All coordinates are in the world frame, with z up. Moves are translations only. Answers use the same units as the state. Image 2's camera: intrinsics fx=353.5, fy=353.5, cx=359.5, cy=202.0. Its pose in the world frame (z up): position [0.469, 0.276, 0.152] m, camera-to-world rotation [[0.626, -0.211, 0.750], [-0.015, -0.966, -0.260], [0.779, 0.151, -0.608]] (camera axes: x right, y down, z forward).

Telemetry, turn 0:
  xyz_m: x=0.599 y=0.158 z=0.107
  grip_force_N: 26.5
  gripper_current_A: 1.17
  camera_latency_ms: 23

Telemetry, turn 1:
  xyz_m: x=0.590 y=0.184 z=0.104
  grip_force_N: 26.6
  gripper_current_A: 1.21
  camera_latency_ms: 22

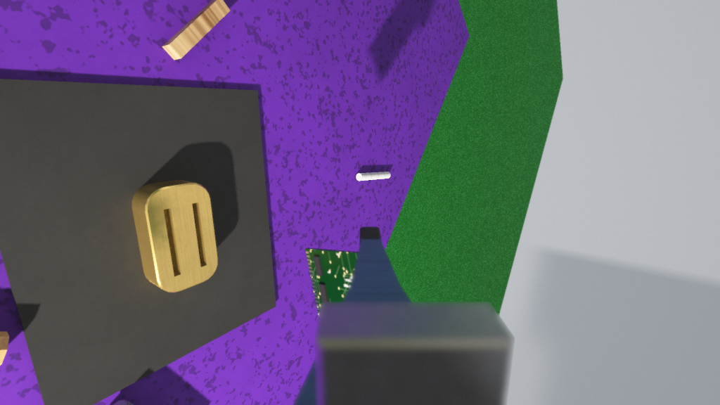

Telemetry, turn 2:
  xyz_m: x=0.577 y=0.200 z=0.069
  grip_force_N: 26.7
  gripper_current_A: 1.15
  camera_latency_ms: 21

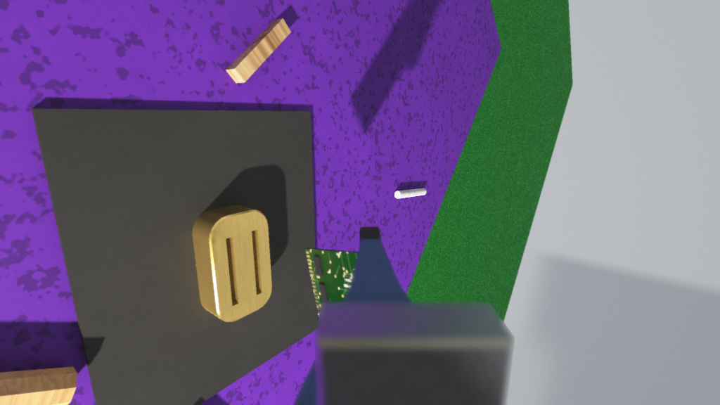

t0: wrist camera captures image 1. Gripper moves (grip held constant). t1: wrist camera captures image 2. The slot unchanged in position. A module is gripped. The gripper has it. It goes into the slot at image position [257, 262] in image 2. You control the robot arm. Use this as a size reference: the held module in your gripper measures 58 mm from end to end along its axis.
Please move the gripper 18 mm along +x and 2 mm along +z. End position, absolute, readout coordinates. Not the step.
x=0.595 y=0.200 z=0.071
